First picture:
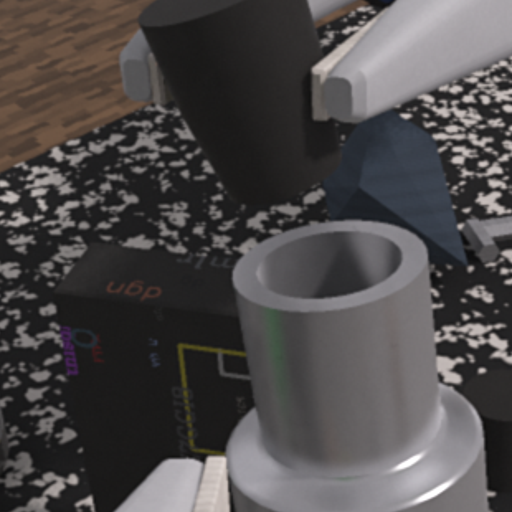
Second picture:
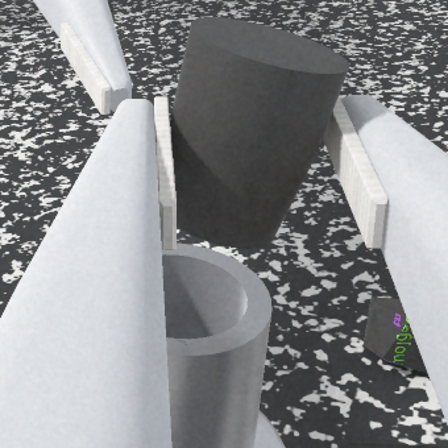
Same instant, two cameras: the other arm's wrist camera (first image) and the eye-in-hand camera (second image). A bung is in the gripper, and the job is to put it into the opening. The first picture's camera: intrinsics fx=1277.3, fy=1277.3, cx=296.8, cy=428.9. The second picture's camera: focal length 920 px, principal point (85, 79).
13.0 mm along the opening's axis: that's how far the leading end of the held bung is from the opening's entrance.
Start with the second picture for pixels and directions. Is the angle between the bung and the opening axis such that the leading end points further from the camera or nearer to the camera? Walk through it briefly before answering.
If it were straight, the bung would be seen about 60° from end-on
It's seen about 66° from end-on
Its tail end leans 66 - 60 = 6° further from the camera, so its leading end points nearer to the camera
Answer: Nearer
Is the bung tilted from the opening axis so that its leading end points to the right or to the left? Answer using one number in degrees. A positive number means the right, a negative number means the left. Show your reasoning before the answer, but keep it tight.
Leading end at (217, 218)
20 mm back along its center line: (256, 86)
If it were straight, that would be at (230, 86)
The difference has a component of 26.5 px to the right
At about 7.66 px/mm, that's 26.5 / 7.66 = 3.5 mm
Its tail end leans asin(3.5 / 20) = 10° that way, so its leading end points to the left
Answer: -10
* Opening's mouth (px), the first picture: (329, 263)
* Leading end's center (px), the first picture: (285, 175)
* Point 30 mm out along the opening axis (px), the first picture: (301, 51)
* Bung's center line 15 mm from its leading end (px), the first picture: (246, 71)
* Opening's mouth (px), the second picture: (176, 293)
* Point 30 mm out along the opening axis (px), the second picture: (191, 105)
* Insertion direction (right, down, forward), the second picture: [-0.03, 0.92, 0.38]
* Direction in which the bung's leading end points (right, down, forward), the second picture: [-0.22, 0.93, 0.31]
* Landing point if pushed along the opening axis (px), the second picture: (210, 295)
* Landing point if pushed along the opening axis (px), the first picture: (297, 261)
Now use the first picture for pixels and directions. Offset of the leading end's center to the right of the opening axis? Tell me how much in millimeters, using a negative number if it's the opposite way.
-4.4
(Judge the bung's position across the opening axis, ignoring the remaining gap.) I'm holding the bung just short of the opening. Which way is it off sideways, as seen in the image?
Left.
